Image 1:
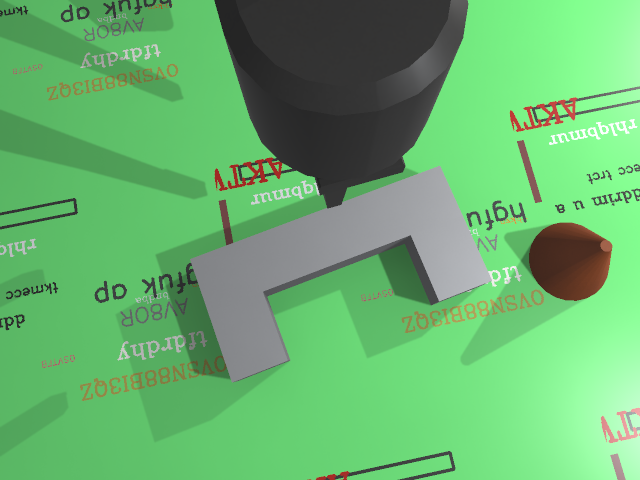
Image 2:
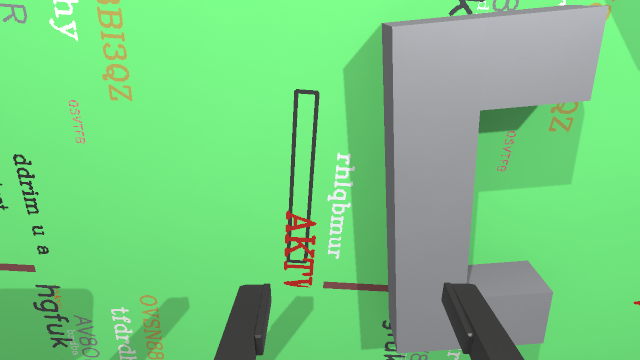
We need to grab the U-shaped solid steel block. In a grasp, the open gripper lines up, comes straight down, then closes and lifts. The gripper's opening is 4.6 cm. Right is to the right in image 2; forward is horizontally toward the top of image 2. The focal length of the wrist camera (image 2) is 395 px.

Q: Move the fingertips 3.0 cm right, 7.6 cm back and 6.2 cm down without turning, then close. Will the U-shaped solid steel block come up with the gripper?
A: No.

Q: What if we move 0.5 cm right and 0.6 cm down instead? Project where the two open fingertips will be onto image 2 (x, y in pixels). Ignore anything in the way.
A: [290, 276] and [452, 275]

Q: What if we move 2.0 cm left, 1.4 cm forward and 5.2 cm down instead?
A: [232, 169] and [354, 169]

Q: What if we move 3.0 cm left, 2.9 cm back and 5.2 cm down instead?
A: [217, 262] and [327, 262]

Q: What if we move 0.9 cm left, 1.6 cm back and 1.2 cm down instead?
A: [249, 308] and [396, 308]

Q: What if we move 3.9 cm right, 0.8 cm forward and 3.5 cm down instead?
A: [394, 205] and [529, 204]

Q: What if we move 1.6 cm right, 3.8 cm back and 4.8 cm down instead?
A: [326, 286] and [436, 286]

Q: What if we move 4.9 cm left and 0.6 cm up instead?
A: [76, 309] and [257, 308]
